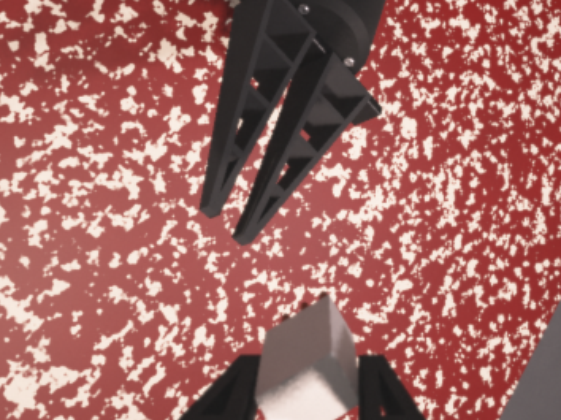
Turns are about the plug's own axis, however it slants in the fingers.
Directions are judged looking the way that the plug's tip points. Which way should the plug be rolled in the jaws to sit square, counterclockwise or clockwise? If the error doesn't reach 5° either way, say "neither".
Clockwise
